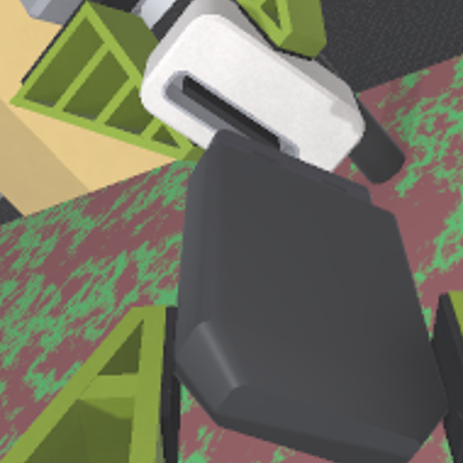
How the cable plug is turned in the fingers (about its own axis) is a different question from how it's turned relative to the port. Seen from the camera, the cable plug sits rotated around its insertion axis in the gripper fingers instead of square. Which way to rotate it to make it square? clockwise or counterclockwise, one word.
counterclockwise
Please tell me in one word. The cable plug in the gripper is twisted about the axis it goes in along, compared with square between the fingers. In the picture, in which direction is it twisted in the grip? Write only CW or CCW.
CW
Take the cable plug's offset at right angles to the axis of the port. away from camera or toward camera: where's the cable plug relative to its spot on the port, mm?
toward camera, 2.3 mm
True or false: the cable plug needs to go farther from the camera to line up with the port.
True
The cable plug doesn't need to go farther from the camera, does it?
Yes, it does.
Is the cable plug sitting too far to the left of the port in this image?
No
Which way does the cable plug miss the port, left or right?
right
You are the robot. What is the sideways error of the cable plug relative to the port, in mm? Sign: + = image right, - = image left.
+10.5 mm
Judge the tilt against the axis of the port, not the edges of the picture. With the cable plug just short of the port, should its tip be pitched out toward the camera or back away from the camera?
Back away from the camera
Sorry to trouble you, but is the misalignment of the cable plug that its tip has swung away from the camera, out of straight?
No
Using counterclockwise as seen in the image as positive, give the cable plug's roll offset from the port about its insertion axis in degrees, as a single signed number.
10
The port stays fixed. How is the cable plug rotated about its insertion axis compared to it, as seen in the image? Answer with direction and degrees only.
counterclockwise 10 degrees
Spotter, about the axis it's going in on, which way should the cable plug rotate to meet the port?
Clockwise
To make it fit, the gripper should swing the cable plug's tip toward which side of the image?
Left
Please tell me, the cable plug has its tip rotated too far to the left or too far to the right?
Too far to the right.
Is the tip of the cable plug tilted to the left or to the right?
The tip is tilted to the right.
